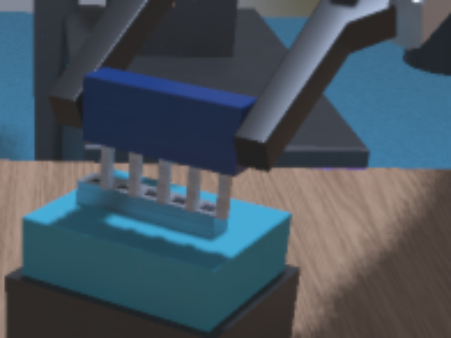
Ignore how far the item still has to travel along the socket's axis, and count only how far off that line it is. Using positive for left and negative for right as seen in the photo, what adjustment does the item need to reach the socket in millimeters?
+3 mm
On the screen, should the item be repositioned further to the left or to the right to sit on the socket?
It should be repositioned further to the left.
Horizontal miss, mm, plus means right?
3 mm
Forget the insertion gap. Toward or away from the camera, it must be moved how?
Away from the camera
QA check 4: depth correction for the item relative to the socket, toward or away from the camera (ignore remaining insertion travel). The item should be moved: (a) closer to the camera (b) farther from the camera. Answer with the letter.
b
